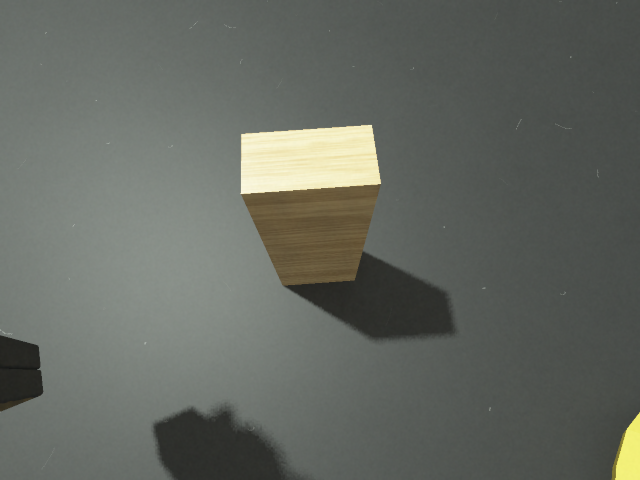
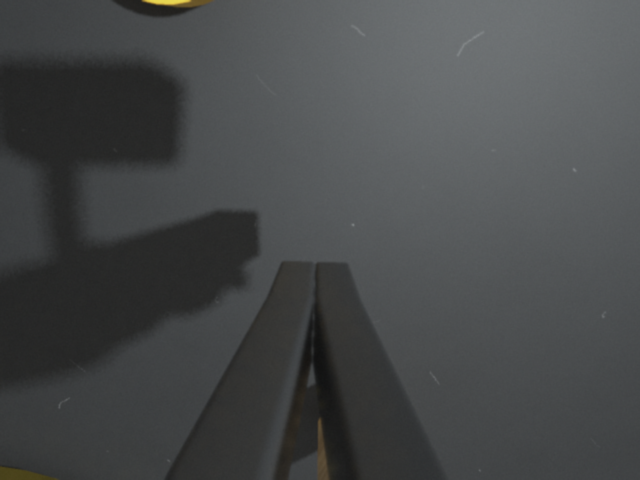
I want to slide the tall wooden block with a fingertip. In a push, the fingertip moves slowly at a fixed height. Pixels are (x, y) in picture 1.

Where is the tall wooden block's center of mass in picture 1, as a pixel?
(314, 228)
